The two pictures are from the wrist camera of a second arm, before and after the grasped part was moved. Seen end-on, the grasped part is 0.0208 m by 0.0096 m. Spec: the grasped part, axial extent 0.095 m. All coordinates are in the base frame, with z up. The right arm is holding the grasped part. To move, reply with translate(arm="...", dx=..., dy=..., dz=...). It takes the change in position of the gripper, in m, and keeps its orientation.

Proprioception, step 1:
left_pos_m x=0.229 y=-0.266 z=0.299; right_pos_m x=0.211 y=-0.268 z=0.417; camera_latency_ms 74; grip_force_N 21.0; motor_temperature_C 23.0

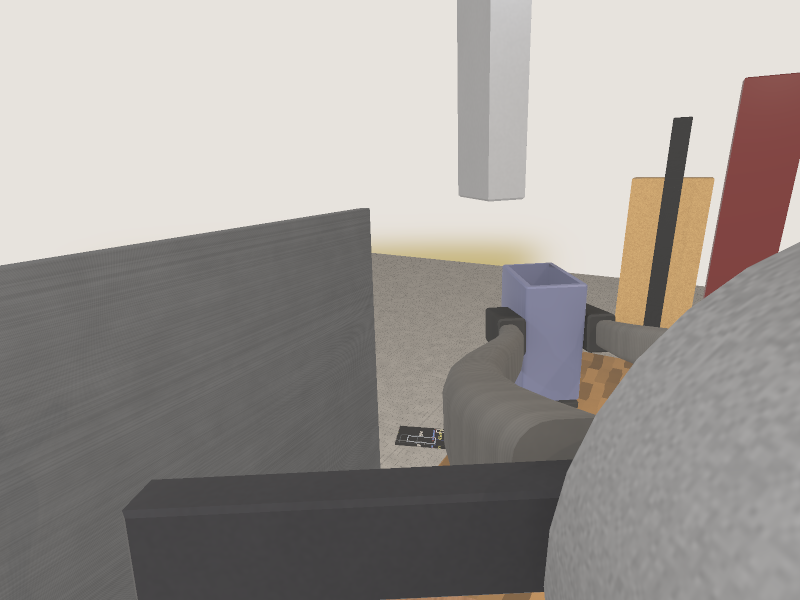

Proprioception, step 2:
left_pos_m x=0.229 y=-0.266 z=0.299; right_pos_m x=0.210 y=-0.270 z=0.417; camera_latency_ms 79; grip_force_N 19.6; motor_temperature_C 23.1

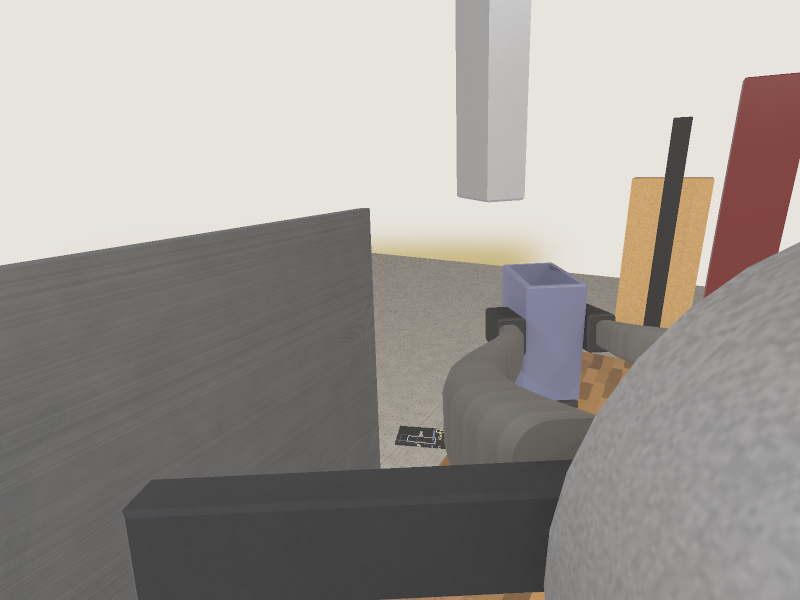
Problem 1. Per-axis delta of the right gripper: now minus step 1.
x=-0.001 y=-0.002 z=0.000
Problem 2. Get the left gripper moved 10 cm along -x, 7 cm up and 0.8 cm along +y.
translate(arm="left", dx=-0.100, dy=0.008, dz=0.070)
